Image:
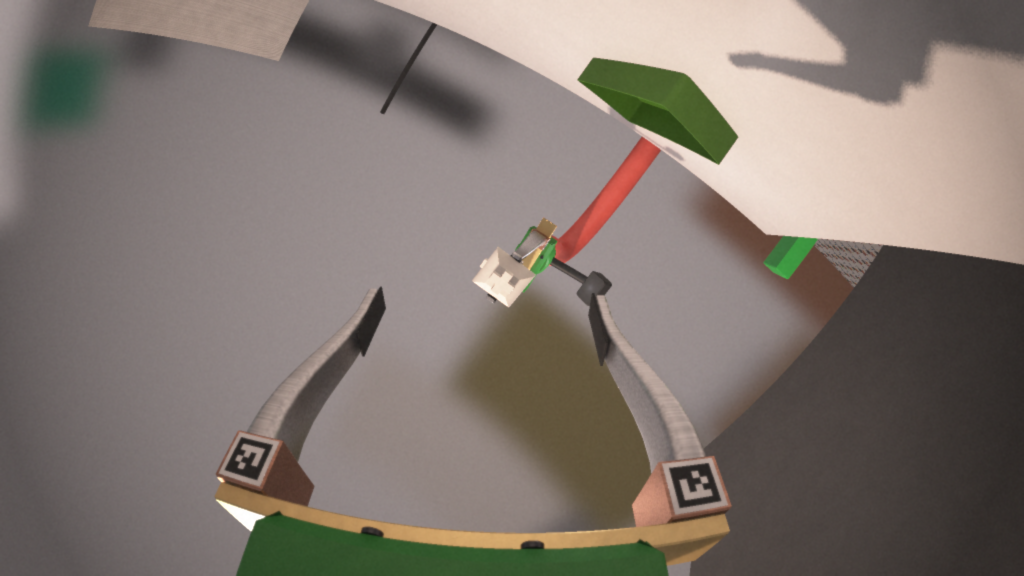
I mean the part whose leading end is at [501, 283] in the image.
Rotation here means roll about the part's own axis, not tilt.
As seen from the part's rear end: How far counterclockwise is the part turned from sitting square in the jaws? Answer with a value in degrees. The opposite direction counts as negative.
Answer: 7
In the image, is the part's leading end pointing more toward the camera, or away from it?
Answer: Toward
